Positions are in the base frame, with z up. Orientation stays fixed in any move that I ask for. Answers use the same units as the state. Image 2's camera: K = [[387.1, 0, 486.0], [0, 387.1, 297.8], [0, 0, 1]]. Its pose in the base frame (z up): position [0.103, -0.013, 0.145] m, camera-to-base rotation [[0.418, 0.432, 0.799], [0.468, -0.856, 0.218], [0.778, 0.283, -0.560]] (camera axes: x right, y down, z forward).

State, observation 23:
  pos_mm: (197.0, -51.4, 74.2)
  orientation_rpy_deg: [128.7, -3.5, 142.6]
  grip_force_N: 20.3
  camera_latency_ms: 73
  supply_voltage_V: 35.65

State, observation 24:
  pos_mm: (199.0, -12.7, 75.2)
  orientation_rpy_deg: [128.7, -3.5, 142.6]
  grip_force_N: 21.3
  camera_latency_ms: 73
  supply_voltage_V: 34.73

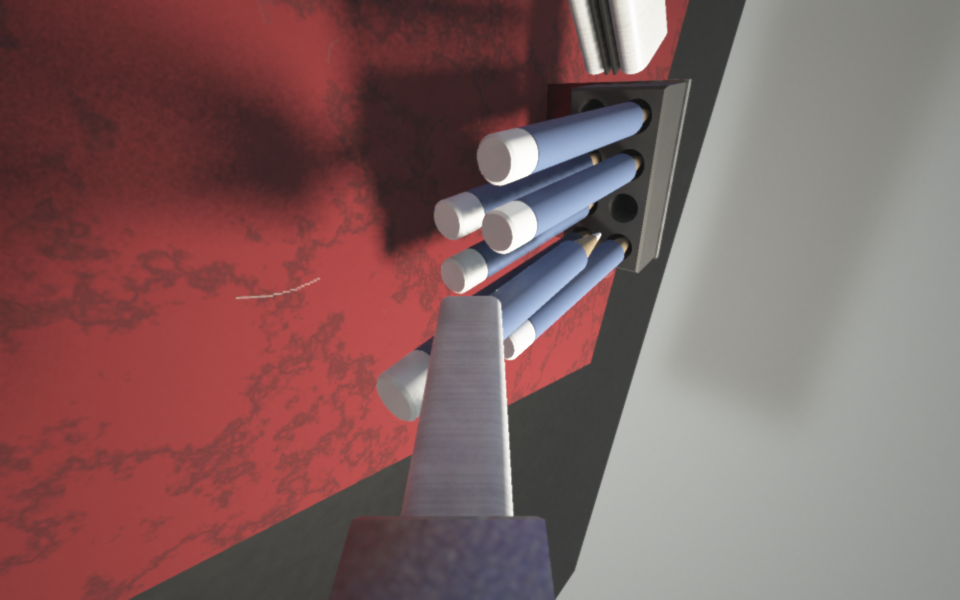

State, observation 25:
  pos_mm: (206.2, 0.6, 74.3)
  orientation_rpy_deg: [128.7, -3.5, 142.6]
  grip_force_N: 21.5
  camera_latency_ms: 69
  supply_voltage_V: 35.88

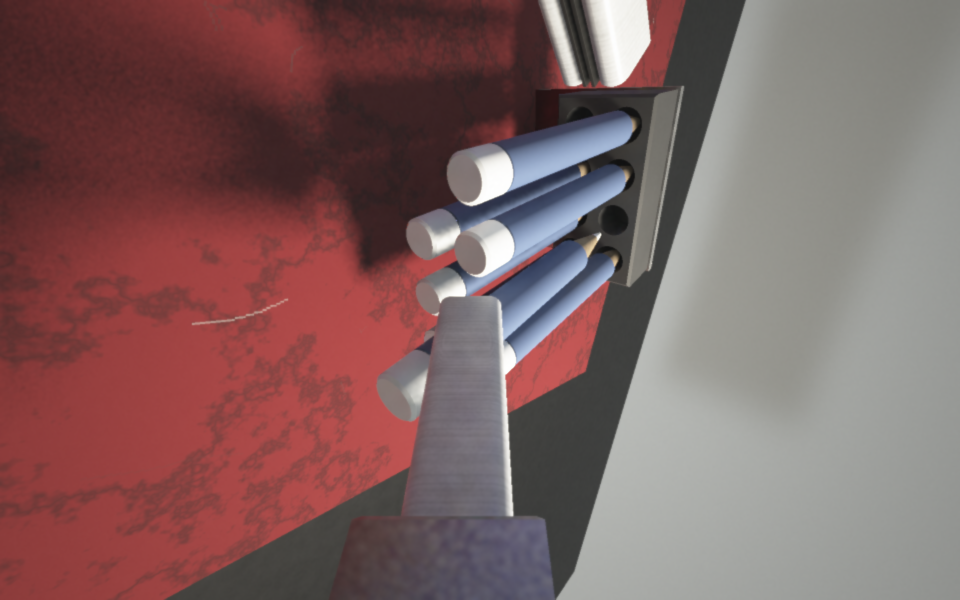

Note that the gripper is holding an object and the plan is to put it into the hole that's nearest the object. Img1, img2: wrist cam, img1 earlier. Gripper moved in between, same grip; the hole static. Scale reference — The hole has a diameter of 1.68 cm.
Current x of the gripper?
206.2
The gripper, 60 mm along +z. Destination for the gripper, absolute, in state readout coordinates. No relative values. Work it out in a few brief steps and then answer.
Now at (206.2, 0.6, 74.3)
Move by (0.0, 0.0, 60.0)
x: 206.2 + 0.0 = 206.2
y: 0.6 + 0.0 = 0.6
z: 74.3 + 60.0 = 134.3
Answer: (206.2, 0.6, 134.3)
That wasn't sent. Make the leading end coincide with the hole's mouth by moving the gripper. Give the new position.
(217.0, 16.7, 73.0)
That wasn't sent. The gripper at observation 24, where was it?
(199.0, -12.7, 75.2)
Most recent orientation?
[128.7, -3.5, 142.6]
